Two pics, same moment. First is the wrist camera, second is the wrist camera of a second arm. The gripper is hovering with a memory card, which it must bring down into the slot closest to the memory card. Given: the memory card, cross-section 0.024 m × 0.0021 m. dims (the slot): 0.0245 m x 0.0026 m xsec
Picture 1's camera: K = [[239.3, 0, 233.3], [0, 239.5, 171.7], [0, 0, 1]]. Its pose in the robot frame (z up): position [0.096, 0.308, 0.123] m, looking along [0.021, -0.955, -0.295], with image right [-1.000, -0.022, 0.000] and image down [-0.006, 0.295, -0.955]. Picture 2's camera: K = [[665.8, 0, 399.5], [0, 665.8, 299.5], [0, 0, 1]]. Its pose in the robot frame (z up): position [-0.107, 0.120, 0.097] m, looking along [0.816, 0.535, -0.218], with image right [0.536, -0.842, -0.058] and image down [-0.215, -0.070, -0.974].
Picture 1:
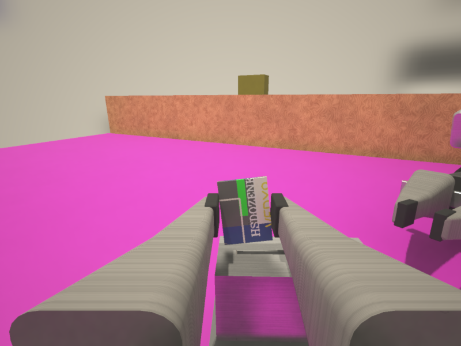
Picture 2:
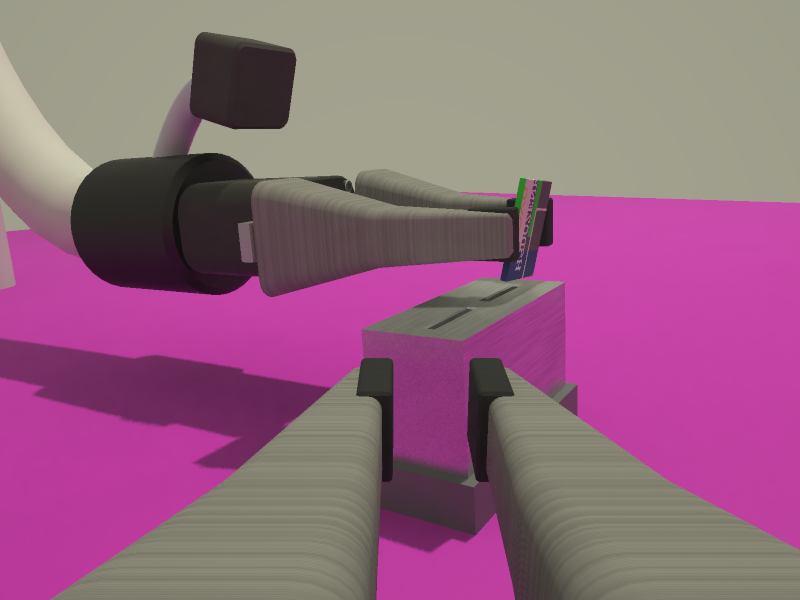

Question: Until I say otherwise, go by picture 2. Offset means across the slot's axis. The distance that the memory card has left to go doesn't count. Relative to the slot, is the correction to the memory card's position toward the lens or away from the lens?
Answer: Toward the lens
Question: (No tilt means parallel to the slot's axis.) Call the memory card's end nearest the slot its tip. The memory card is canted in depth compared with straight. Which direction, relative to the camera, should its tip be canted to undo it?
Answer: Away from the camera
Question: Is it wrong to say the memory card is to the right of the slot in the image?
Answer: No
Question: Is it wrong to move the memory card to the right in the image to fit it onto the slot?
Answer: Yes
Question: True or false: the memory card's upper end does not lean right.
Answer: false
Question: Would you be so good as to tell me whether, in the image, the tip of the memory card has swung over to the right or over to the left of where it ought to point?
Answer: It has swung 12° over to the left.
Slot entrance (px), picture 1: (261, 251)
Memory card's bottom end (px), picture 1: (248, 242)
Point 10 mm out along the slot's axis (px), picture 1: (262, 234)
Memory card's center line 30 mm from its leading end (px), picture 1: (242, 183)
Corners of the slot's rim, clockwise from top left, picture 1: (237, 250), (286, 250), (287, 253), (237, 253)
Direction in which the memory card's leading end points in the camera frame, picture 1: [0.11, 0.99, 0.11]
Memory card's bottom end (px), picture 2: (517, 278)
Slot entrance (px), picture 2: (500, 292)
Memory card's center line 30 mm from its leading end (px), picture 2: (535, 185)
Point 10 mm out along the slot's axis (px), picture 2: (500, 261)
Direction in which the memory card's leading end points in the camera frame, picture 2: [-0.16, 0.96, 0.22]
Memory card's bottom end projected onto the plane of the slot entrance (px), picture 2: (517, 289)
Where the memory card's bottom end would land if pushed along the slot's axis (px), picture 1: (248, 248)
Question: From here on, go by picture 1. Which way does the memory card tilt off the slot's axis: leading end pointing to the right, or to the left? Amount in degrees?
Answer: Right, 7°
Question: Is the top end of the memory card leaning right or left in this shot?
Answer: Left.
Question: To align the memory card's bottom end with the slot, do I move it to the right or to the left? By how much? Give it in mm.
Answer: Right, 6.8 mm
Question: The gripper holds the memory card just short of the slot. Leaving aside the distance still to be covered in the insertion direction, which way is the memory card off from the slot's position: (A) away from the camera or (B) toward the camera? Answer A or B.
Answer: A
